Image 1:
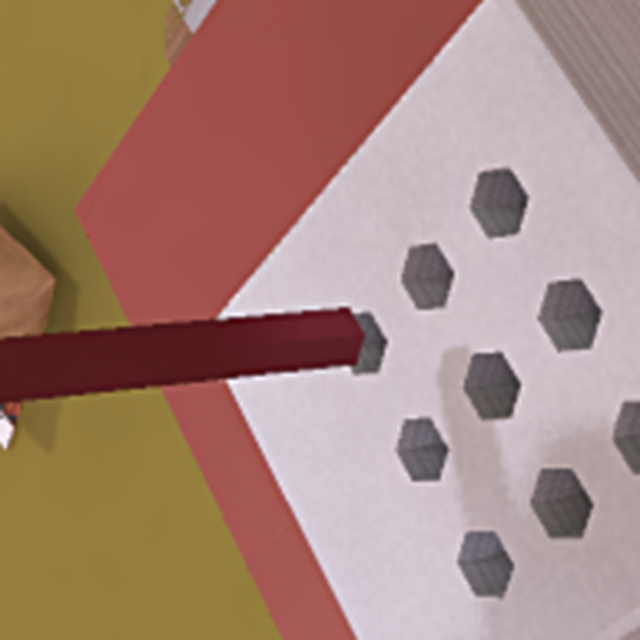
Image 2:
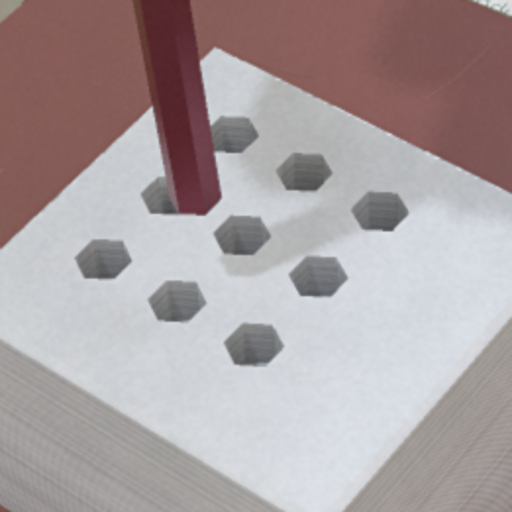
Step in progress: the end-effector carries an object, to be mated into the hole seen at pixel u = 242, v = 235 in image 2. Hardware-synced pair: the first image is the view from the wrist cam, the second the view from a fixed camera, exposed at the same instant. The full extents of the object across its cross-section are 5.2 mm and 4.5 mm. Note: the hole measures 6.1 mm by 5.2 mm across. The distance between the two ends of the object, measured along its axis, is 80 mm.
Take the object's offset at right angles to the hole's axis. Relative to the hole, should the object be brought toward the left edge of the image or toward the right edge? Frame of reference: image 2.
It should be brought toward the right edge.
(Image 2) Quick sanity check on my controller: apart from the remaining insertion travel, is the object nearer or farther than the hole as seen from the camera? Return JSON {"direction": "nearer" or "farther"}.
{"direction": "nearer"}
